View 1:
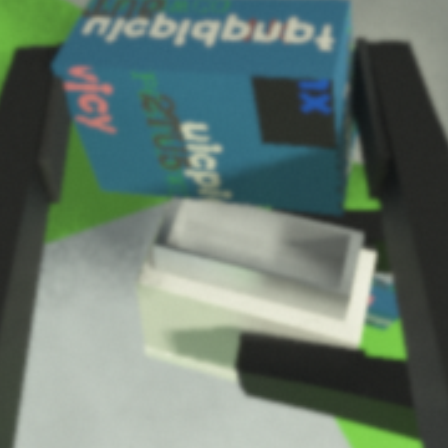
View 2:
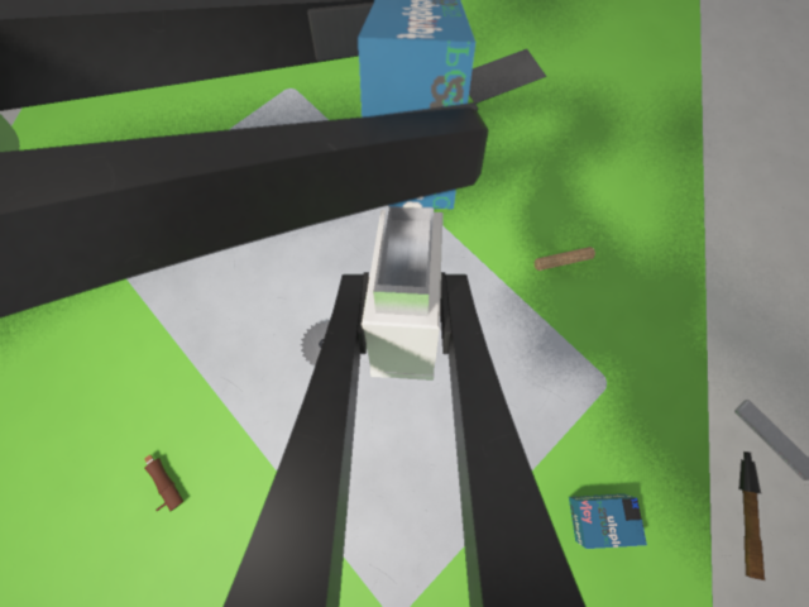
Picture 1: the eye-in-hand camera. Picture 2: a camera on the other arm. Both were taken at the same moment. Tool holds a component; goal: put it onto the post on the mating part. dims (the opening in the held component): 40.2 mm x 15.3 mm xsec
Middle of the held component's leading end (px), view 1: (228, 163)

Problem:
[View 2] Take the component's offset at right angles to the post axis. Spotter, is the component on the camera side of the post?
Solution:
No
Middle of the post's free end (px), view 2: (406, 238)
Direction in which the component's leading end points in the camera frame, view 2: [-0.03, 0.70, 0.72]

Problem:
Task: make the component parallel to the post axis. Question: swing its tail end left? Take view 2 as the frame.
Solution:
Yes
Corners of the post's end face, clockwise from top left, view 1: (176, 187), (364, 233), (351, 296), (152, 244)

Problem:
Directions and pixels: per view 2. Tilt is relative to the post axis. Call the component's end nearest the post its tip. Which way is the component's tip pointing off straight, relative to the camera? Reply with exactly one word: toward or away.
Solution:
toward

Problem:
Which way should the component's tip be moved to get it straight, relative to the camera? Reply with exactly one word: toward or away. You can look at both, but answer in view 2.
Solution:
away
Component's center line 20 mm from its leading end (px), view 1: (211, 82)
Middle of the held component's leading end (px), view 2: (411, 160)
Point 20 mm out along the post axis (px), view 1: (262, 178)
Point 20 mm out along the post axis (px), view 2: (406, 180)

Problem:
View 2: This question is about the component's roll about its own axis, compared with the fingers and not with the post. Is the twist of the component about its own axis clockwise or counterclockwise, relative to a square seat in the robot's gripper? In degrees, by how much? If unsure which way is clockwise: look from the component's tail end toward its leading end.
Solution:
15° clockwise
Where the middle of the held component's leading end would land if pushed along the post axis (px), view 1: (228, 227)

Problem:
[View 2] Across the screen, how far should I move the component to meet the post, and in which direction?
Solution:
1.4 mm to the left

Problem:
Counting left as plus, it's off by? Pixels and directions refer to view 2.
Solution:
-1.4 mm
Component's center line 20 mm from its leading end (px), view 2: (415, 72)
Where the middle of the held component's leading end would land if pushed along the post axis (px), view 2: (411, 222)
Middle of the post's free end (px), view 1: (258, 239)
